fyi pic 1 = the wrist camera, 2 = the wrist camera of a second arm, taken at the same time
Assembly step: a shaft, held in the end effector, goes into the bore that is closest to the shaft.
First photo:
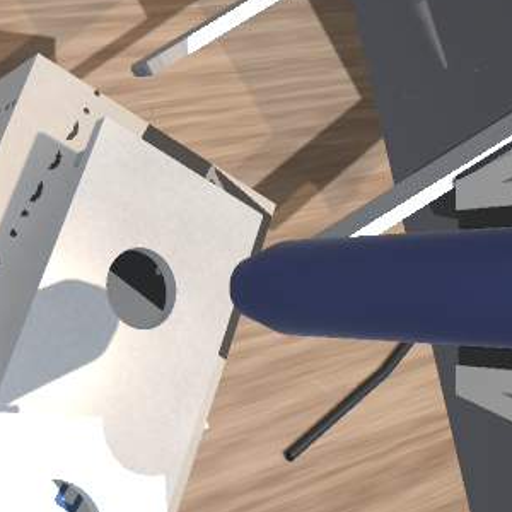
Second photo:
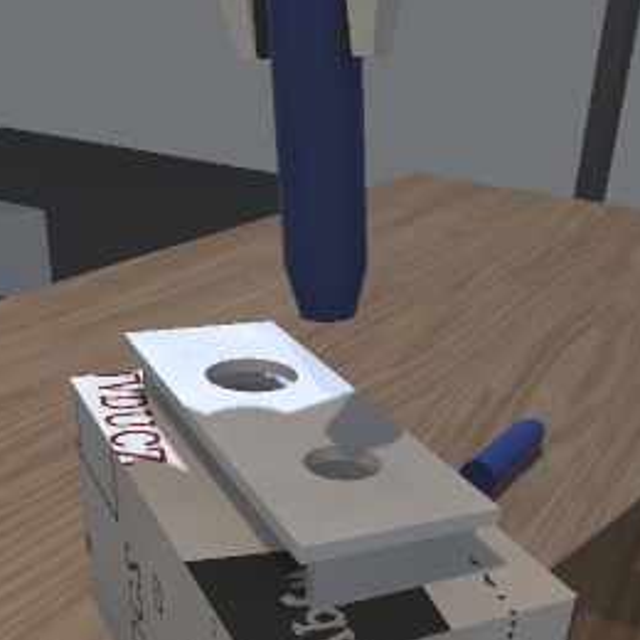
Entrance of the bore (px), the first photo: x=141, y=288
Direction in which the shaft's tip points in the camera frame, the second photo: [0.01, 0.89, 0.46]

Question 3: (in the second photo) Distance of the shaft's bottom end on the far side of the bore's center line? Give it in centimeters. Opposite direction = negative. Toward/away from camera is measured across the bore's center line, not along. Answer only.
0.0
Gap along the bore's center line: 2.9 cm
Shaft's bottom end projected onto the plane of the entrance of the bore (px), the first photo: x=155, y=304
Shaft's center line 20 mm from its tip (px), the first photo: x=343, y=287
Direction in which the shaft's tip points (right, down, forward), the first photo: [-0.48, 0.00, 0.88]
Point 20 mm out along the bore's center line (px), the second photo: x=348, y=363
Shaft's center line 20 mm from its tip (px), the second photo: x=322, y=195
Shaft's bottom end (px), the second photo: x=328, y=315
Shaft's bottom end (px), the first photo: x=253, y=287

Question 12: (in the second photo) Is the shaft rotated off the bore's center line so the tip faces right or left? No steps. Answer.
Right

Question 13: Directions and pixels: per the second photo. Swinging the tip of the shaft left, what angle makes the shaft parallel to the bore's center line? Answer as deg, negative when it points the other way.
5.3

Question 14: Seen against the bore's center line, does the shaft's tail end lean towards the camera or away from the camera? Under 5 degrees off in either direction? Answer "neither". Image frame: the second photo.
neither

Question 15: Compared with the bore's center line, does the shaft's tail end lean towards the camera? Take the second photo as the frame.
No
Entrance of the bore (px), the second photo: x=342, y=462

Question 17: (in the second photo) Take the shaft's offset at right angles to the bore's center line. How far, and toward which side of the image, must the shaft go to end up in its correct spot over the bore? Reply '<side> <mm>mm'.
right 4mm

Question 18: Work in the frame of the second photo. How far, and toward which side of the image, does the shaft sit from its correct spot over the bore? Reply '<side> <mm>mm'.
left 4mm
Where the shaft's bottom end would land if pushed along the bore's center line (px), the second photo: x=321, y=461

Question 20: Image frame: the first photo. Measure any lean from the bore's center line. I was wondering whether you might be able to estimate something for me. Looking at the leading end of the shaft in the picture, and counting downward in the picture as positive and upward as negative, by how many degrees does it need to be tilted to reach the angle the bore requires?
+6.3°

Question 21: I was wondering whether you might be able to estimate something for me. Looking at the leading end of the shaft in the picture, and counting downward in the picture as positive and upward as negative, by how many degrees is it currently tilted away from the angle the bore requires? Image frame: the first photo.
-6.3°
